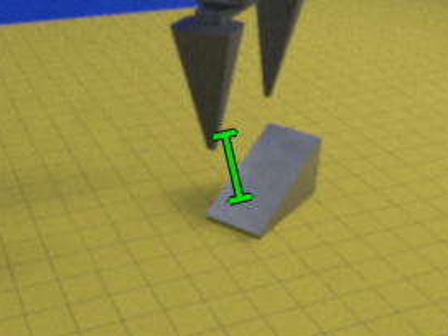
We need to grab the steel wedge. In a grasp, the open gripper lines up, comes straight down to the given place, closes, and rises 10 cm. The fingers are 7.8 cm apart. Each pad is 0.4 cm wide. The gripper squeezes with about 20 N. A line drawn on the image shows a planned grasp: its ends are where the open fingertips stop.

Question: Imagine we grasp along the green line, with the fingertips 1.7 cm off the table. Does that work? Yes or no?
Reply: No
